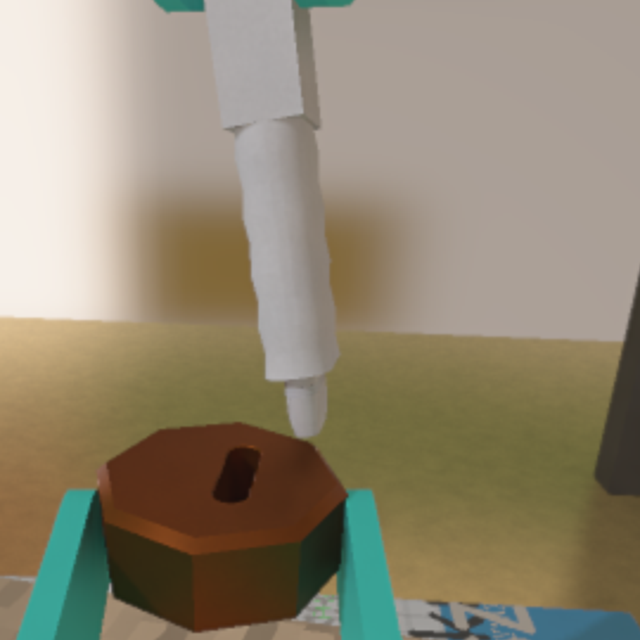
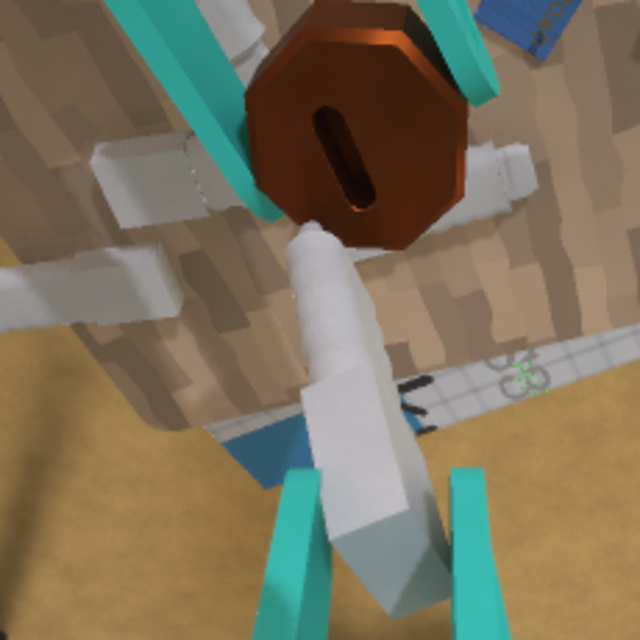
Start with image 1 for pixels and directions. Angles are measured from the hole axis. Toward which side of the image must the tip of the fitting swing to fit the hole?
Left
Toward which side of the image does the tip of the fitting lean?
Right
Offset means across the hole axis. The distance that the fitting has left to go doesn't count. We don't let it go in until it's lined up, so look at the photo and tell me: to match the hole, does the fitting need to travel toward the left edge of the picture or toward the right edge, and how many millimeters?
Toward the left edge, 12 mm
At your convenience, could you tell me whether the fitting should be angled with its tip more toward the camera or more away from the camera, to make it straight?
Away
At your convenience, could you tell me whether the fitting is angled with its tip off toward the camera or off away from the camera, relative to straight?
Toward
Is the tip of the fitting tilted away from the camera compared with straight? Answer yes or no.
no
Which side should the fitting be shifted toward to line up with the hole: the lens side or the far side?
the lens side
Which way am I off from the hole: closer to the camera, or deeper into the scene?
Deeper into the scene.
